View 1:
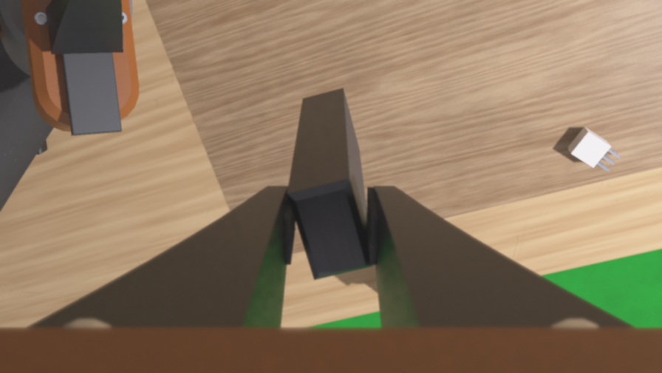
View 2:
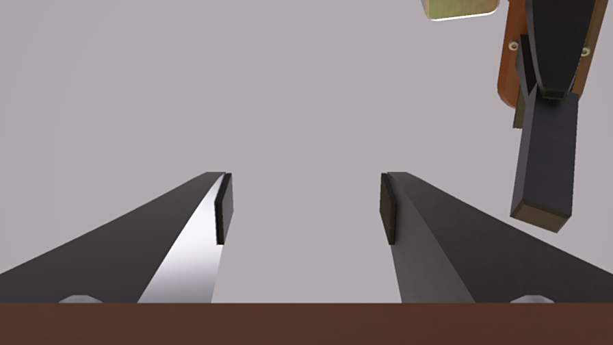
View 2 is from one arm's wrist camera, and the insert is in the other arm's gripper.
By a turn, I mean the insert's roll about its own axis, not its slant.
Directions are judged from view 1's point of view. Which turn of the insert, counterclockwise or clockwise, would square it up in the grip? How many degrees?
15 deg clockwise
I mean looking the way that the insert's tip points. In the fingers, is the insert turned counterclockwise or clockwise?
Counterclockwise
